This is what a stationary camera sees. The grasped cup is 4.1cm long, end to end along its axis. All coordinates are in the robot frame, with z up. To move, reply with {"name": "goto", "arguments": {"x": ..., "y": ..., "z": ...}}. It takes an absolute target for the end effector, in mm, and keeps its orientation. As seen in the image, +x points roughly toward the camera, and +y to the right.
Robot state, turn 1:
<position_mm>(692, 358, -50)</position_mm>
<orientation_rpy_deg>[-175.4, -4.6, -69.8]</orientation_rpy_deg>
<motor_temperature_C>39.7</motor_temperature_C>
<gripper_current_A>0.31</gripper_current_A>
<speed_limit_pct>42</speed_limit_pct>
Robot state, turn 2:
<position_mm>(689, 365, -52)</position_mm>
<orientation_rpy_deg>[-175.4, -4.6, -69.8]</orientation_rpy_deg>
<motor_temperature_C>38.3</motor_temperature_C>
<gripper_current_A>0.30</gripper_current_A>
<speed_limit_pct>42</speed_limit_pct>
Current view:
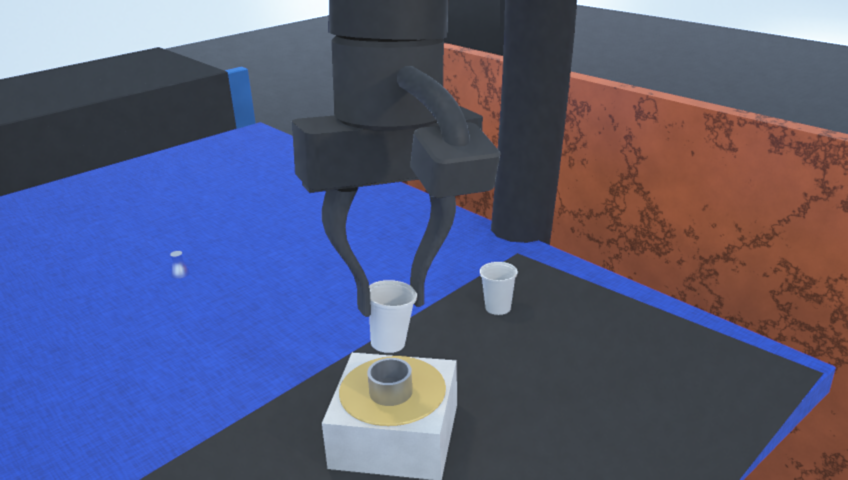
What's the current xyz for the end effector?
(689, 365, -52)

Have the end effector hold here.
{"name": "goto", "arguments": {"x": 689, "y": 365, "z": -52}}

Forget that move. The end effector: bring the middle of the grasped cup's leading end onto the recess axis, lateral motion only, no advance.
{"name": "goto", "arguments": {"x": 689, "y": 365, "z": -52}}
